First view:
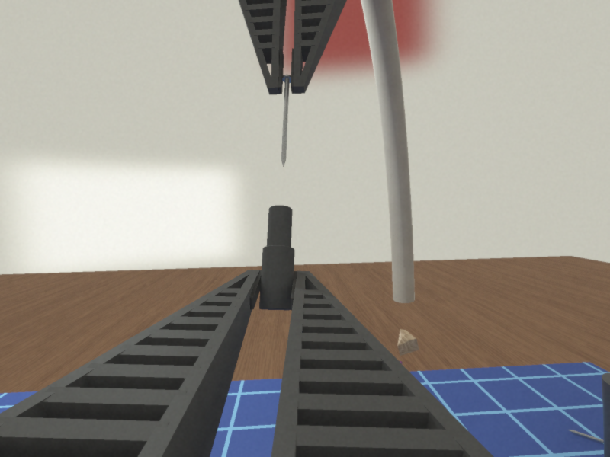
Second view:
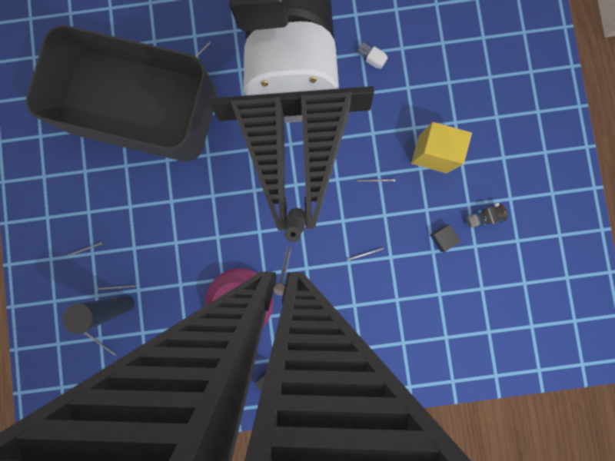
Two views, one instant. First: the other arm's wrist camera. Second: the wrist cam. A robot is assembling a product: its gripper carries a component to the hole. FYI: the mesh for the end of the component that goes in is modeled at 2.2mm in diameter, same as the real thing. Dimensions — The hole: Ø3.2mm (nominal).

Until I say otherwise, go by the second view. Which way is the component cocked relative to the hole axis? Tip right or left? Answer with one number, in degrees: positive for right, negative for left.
0
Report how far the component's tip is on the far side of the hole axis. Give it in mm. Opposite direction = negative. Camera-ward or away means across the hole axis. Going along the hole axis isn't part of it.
0.0
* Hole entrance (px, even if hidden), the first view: x=280, y=208
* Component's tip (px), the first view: x=283, y=166
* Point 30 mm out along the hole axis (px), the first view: x=283, y=146
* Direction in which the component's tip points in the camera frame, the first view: [-0.02, 0.96, -0.28]
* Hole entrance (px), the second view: x=292, y=234
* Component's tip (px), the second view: x=289, y=246
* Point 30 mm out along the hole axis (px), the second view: x=288, y=253
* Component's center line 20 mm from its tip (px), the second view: x=286, y=261
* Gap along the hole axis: 19.8 mm
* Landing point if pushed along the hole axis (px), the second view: x=292, y=234
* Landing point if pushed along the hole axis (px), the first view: x=281, y=208
